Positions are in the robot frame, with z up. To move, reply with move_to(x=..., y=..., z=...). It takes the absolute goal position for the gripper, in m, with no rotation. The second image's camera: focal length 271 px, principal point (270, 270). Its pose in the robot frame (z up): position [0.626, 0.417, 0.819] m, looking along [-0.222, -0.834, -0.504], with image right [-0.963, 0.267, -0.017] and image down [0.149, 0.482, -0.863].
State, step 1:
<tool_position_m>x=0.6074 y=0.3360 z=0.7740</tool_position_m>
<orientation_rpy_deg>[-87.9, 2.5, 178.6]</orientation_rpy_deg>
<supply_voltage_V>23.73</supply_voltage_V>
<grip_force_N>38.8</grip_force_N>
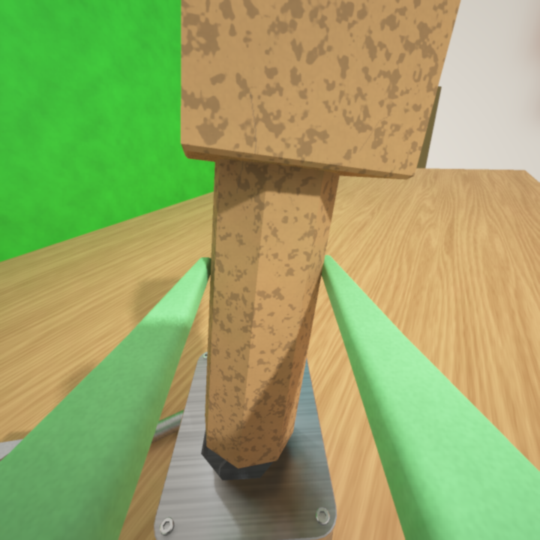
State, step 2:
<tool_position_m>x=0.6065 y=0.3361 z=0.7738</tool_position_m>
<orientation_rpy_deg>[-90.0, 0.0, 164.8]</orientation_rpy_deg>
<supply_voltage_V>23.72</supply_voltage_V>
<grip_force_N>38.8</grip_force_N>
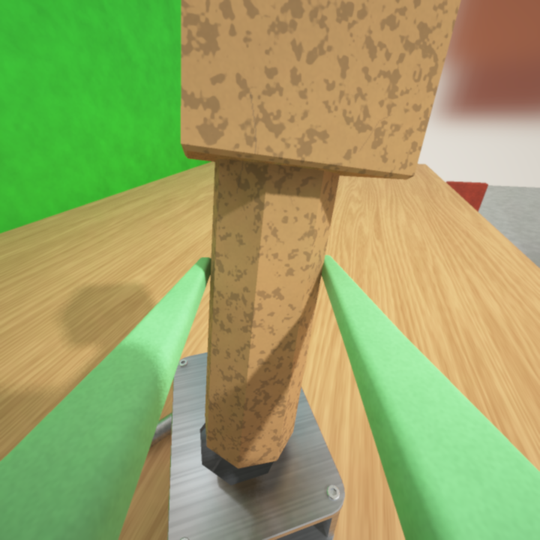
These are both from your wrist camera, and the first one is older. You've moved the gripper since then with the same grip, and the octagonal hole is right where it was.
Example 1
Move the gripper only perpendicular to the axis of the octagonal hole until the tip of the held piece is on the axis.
move_to(x=0.6098, y=0.3335, z=0.7738)

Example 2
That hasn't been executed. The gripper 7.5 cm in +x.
move_to(x=0.6815, y=0.3361, z=0.7738)

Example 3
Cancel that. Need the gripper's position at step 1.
x=0.6074 y=0.3360 z=0.7740

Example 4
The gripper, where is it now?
x=0.6065 y=0.3361 z=0.7738
